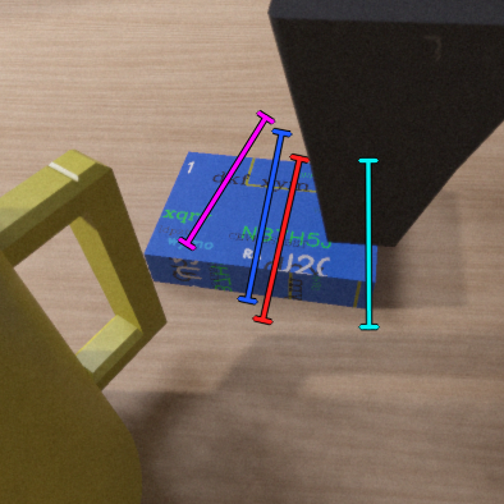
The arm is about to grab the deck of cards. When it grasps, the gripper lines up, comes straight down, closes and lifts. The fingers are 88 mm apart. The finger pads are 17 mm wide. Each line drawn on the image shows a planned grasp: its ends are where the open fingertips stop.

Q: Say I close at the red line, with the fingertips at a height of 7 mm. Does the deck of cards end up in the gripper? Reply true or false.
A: true
